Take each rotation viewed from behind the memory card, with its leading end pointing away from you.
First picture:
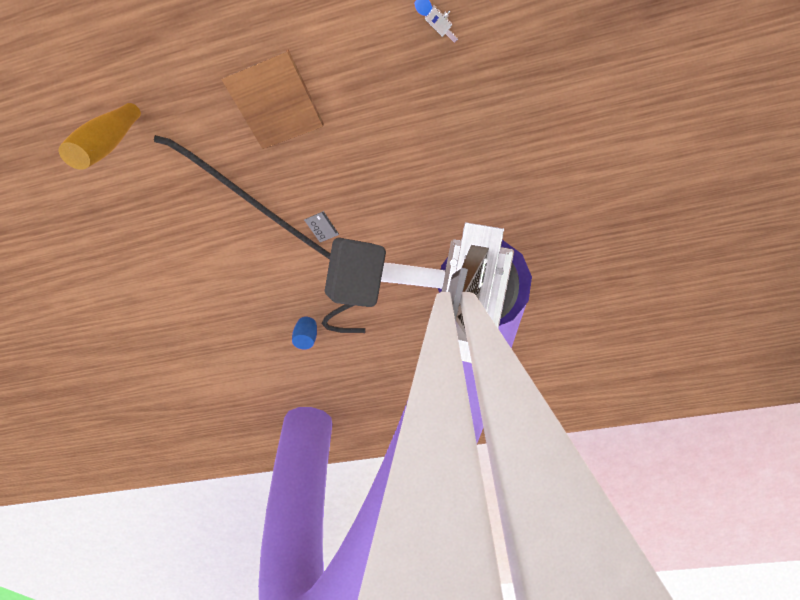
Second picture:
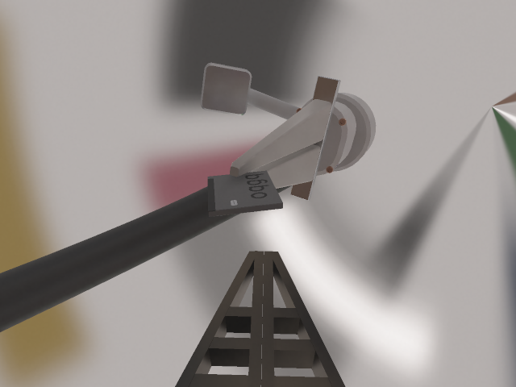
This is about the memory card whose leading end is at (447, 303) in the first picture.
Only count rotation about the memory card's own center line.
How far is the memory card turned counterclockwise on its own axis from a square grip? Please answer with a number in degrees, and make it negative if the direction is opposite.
-14
